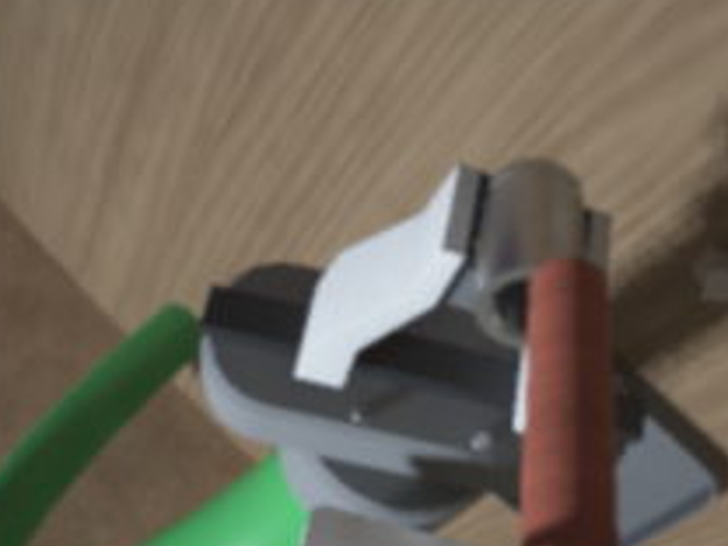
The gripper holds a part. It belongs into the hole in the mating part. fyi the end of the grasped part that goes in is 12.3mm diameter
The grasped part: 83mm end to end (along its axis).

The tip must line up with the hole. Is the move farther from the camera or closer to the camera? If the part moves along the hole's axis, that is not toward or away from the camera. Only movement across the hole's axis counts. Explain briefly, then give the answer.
Tip at (569, 285), hole at (532, 310)
Gap along the axis ≈ 9.6 mm
Pushed straight in, it lands at (568, 246)
Its miss has a component of 63.1 px closer to the camera
Scale that way ≈ 4.2 px/mm
Offset = 63.1 / 4.2 = 15.0 mm
Final answer: farther
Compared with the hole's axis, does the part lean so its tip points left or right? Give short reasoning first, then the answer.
Tip at (569, 285)
30 mm back along its center line: (569, 441)
If it were straight, that would be at (575, 441)
The difference has a component of 6.2 px left
At about 7.49 px/mm, that's 6.2 / 7.49 = 0.8 mm
Its back end leans asin(0.8 / 30) = 2° that way, so its tip points right
Final answer: right
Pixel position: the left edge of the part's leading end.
(530, 285)
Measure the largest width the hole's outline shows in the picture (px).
77 px
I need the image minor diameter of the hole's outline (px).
53 px
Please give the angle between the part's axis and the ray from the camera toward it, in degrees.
43 deg
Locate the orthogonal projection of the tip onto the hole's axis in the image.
(532, 349)
